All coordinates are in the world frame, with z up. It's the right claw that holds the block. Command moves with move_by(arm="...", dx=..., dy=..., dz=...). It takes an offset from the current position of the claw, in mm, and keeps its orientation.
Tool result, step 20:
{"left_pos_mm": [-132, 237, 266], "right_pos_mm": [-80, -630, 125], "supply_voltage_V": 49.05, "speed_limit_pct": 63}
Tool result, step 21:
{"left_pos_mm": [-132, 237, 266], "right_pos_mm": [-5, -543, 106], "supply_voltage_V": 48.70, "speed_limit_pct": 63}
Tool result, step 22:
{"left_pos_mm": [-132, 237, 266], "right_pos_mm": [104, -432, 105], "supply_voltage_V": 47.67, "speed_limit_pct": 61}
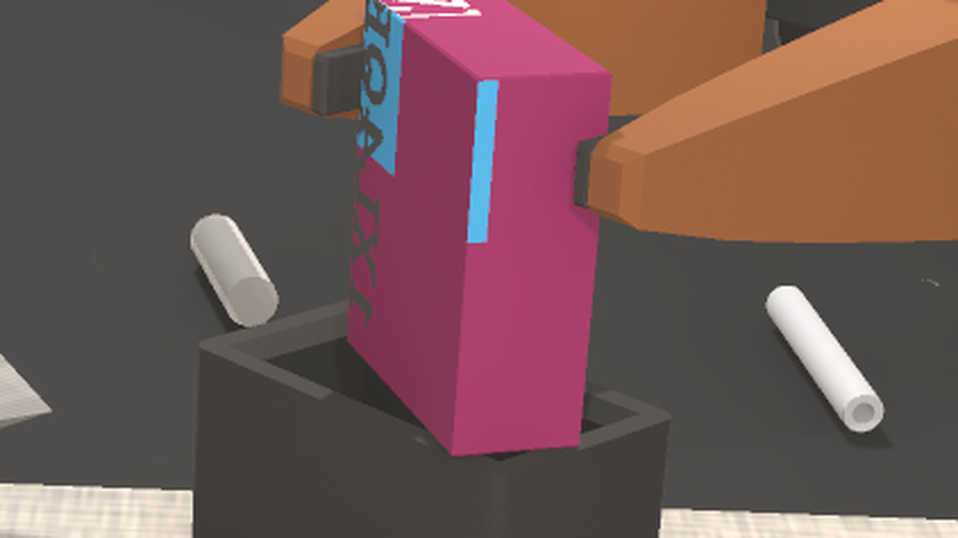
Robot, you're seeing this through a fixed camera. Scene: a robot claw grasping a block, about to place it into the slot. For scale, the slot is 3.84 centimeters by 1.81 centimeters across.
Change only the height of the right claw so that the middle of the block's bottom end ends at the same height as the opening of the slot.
move_by(arm="right", dx=0, dy=0, dz=-1)
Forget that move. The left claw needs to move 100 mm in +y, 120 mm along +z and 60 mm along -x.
move_by(arm="left", dx=-60, dy=100, dz=120)
